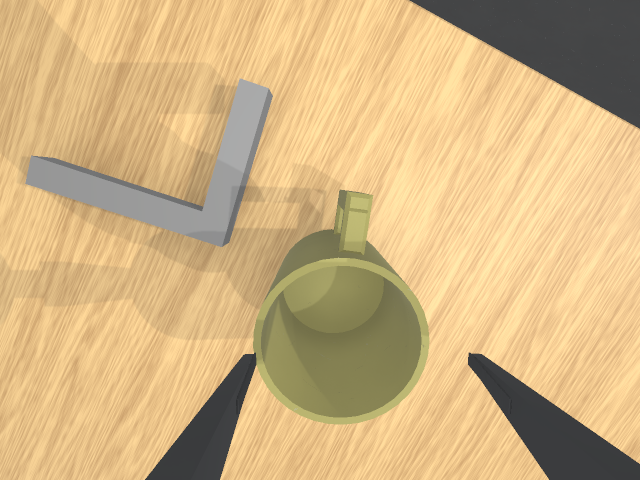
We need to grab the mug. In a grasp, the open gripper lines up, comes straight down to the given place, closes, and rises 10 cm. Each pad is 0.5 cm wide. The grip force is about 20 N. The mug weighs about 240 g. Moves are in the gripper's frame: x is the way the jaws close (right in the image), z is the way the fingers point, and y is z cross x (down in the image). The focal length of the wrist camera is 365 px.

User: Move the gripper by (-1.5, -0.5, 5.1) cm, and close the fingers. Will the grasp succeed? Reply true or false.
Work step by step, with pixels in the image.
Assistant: Open fingertips: (244, 305) and (402, 304)
Their height above the table: 6.6 cm
Way in: a finger hits the mug at (420, 324).
Answer: false

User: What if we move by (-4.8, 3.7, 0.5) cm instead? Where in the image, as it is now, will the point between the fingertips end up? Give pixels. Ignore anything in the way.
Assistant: (247, 435)
